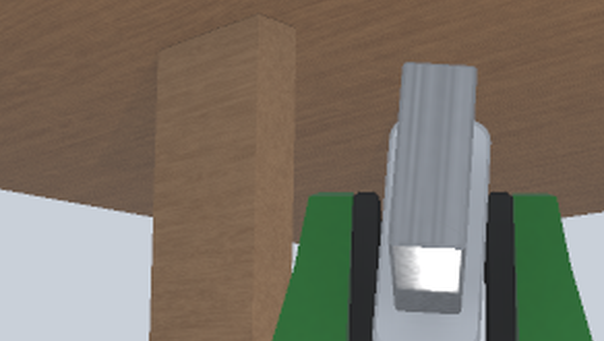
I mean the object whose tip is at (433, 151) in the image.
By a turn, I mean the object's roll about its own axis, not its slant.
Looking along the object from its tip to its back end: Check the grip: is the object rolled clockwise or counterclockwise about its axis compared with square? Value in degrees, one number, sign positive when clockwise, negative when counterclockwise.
4

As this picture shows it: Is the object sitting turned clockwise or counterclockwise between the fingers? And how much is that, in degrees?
clockwise, 4°
